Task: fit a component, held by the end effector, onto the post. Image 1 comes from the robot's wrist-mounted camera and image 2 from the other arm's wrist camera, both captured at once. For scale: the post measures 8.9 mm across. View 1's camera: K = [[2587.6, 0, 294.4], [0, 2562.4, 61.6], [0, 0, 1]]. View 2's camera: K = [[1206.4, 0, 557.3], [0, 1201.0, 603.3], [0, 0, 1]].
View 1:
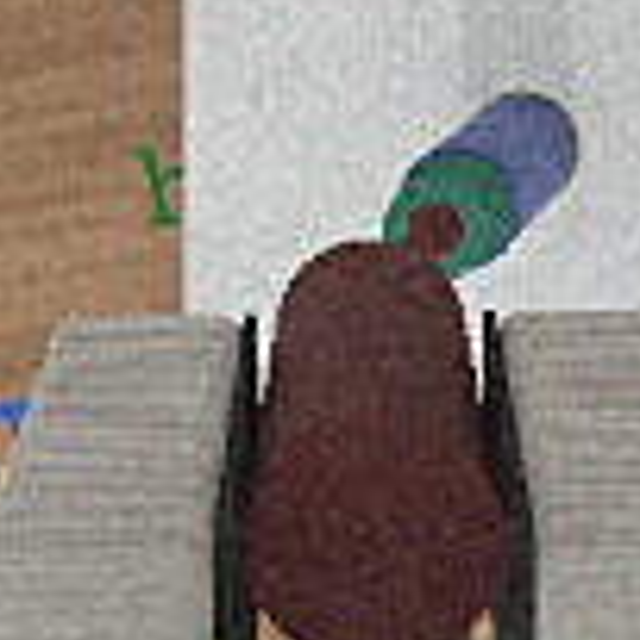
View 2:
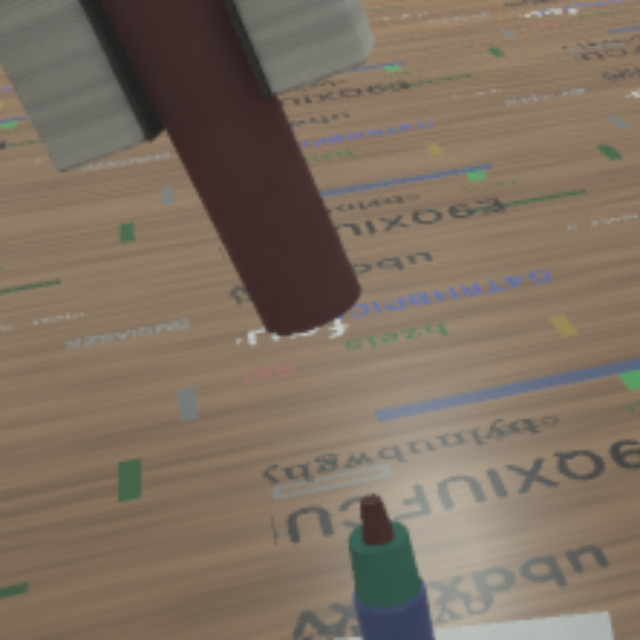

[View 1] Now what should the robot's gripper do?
Swing the component's rear end 13 deg to the left, pivoting on its leading end. Move the component 2.2 mm to the left. Then guide it straight on.
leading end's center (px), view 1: (370, 330)
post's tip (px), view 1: (419, 244)
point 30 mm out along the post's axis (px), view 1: (321, 336)
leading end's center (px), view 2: (313, 309)
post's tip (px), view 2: (371, 499)
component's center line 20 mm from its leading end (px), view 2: (235, 141)
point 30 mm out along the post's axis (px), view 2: (326, 277)
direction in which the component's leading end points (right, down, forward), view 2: [0.29, 0.74, 0.61]
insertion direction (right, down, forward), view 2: [0.07, 0.79, 0.61]
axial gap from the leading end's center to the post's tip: 26.2 mm
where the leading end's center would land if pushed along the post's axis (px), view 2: (353, 499)
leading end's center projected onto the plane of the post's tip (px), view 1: (449, 251)
